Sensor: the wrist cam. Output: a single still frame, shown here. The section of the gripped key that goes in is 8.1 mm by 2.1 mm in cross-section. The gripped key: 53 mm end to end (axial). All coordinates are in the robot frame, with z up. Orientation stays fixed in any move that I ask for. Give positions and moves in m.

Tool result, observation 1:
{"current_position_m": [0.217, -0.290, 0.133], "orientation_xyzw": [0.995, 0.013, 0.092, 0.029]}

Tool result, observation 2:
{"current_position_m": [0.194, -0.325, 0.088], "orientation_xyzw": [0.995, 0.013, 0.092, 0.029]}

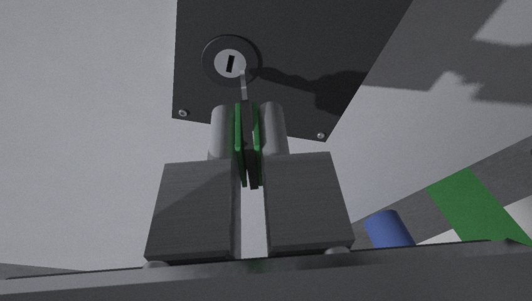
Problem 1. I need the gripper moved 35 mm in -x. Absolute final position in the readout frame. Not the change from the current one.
[0.159, -0.325, 0.088]
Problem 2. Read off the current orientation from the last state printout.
[0.995, 0.013, 0.092, 0.029]
